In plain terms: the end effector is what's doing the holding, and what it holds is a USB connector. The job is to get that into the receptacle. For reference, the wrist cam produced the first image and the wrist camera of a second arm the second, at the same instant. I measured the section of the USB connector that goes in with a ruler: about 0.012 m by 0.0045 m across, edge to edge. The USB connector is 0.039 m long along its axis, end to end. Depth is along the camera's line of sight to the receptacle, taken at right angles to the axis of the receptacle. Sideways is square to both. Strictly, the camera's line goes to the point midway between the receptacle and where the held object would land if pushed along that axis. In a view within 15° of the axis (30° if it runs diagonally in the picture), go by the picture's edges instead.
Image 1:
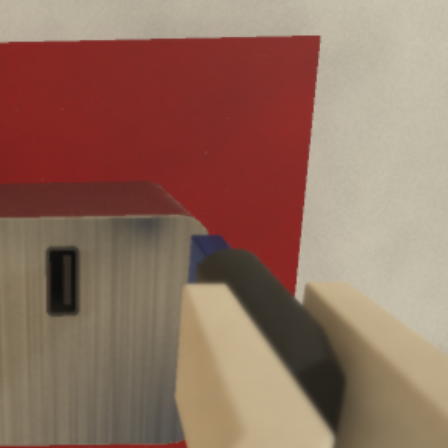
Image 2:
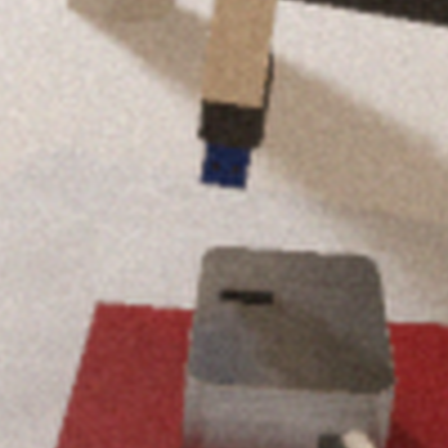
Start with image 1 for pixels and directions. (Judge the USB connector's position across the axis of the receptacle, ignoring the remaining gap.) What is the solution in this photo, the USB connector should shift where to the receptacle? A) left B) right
A
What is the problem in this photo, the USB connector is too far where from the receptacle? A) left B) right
B
